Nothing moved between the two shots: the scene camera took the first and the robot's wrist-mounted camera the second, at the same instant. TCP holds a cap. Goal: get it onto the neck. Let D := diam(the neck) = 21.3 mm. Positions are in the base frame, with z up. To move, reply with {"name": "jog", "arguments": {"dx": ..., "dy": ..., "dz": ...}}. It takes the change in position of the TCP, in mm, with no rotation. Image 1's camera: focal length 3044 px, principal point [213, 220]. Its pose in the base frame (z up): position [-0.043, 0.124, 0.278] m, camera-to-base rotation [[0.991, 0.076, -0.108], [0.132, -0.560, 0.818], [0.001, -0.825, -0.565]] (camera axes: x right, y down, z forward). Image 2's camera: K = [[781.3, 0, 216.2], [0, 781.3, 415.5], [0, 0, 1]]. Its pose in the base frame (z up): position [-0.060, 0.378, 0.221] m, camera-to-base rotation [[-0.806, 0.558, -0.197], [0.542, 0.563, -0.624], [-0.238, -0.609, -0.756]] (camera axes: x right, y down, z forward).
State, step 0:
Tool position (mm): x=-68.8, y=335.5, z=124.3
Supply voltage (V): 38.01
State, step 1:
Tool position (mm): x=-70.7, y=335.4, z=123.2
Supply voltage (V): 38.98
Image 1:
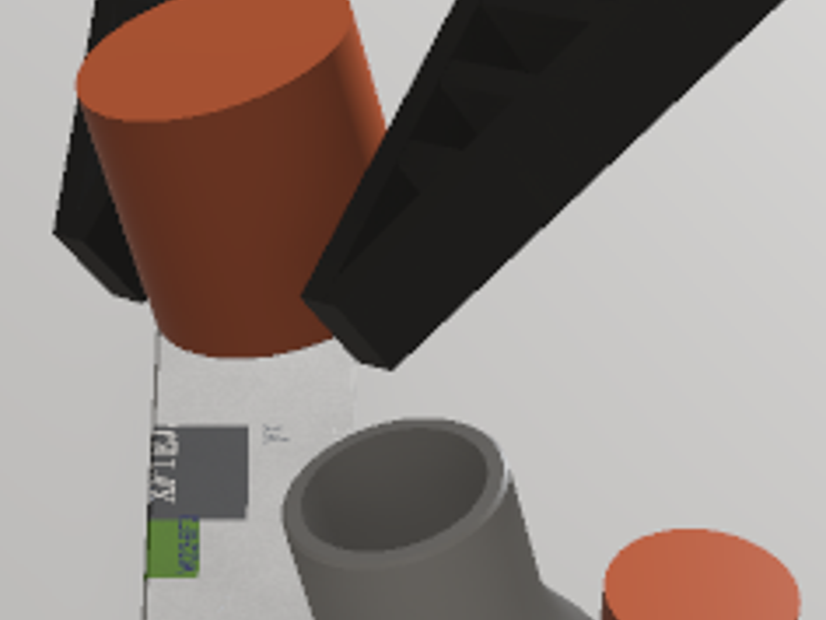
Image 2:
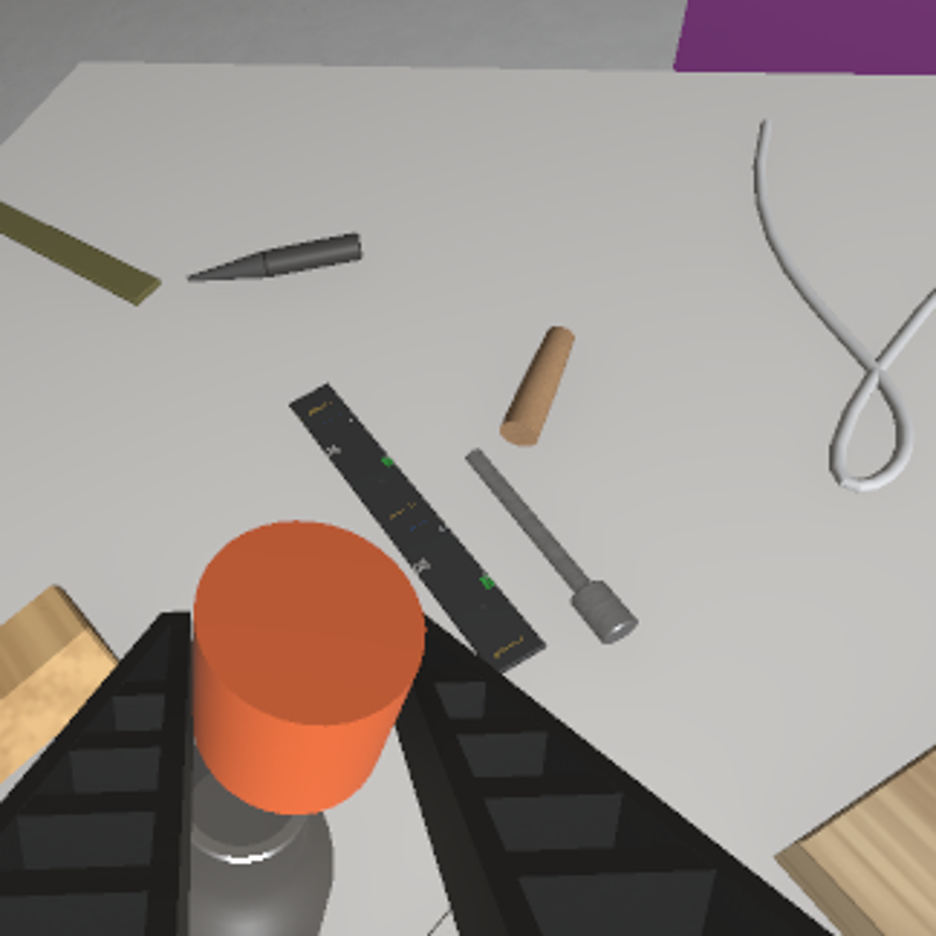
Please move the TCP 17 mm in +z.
{"name": "jog", "arguments": {"dx": 0.0, "dy": 0.0, "dz": 17.0}}
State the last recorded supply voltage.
38.98 V
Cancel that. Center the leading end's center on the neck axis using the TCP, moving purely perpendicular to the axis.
{"name": "jog", "arguments": {"dx": 4.5, "dy": -3.5, "dz": 1.3}}
